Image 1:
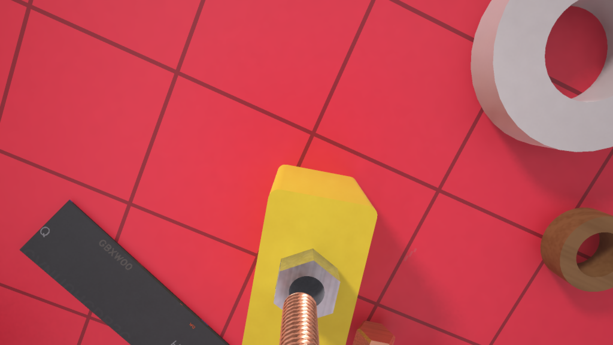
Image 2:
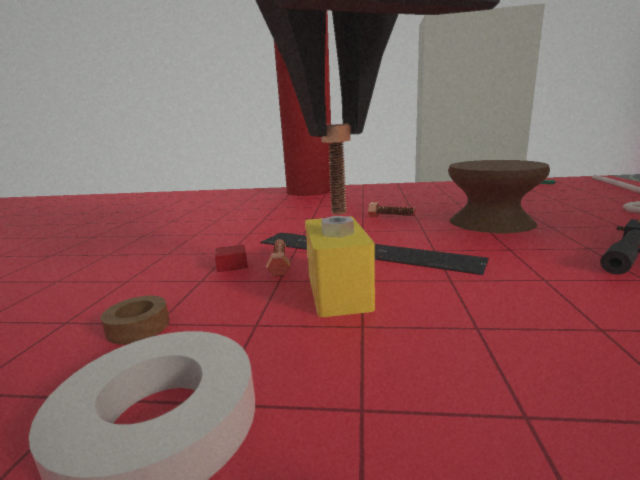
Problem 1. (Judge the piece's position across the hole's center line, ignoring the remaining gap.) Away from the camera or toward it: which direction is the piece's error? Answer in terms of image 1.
Away from the camera.

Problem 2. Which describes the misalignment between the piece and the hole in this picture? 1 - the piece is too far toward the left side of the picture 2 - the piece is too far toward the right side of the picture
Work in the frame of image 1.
1

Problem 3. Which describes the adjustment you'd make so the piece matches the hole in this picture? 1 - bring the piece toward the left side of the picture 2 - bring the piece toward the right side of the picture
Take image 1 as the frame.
2

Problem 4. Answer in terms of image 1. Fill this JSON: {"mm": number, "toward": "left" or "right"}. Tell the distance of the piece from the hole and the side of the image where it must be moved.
{"mm": 1.7, "toward": "right"}
